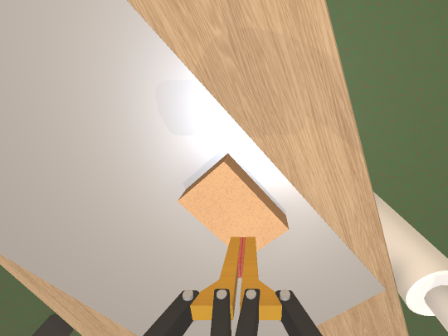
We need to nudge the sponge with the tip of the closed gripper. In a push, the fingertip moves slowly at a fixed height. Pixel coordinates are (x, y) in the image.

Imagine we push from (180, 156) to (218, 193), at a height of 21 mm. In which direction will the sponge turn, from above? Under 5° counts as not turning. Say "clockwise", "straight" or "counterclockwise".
straight
